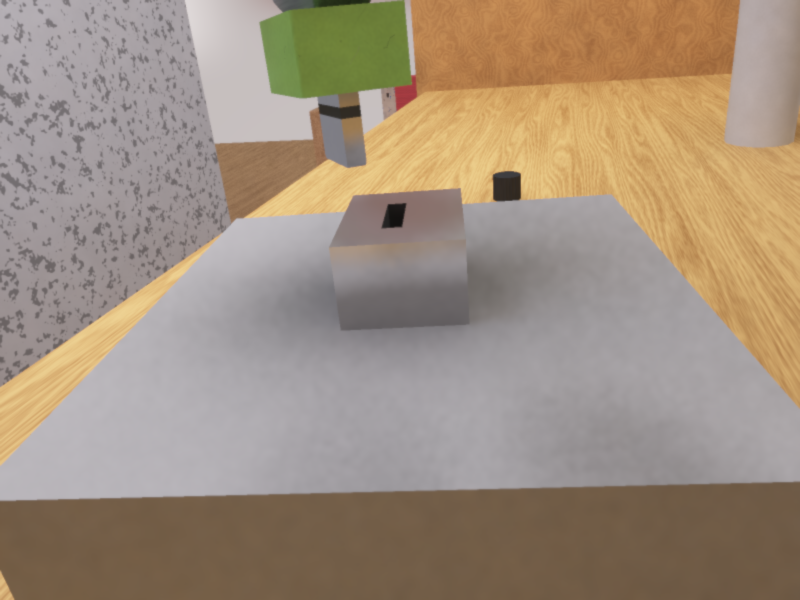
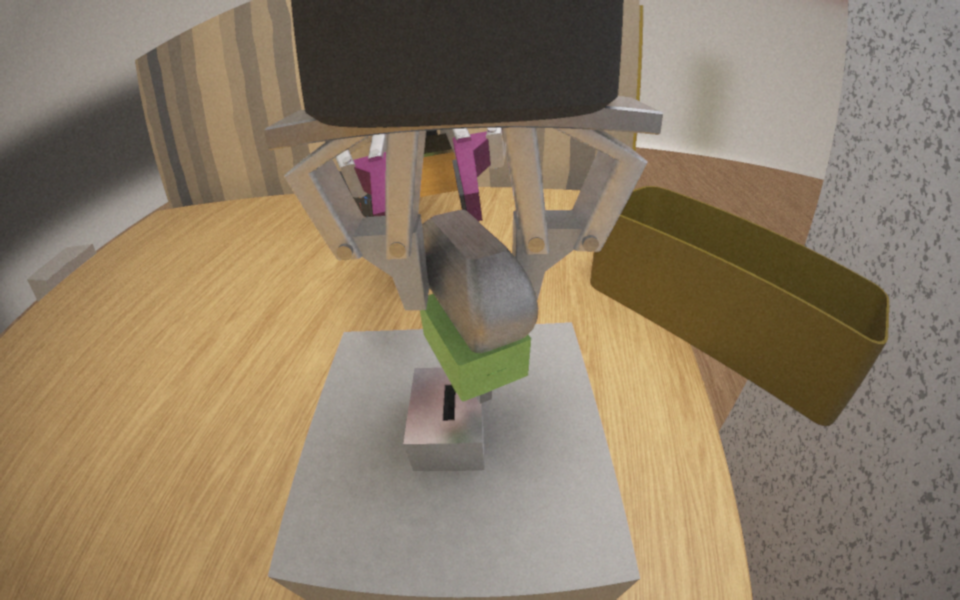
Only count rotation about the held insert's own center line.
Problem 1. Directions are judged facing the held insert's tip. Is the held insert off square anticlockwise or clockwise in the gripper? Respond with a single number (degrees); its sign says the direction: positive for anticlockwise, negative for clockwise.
-25.0

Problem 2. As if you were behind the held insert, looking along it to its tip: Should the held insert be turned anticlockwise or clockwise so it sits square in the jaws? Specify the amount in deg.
Clockwise, 25.0 degrees

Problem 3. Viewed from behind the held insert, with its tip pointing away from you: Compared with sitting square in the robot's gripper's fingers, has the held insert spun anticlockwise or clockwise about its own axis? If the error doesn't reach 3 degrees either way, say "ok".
Anticlockwise
